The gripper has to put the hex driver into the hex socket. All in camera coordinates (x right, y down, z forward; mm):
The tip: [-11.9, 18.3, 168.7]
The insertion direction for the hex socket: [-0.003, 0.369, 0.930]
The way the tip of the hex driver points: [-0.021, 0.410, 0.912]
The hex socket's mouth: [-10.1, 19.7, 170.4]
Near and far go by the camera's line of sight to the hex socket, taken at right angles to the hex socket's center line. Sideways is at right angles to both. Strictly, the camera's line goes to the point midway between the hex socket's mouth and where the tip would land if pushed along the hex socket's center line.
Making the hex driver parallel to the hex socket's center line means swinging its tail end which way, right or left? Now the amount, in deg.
left, 1.6 deg
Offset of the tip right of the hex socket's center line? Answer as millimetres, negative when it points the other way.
-2
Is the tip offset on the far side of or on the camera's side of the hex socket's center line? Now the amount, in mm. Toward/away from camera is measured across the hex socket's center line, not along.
far side, 1 mm
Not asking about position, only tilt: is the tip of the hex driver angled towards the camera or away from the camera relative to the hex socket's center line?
towards
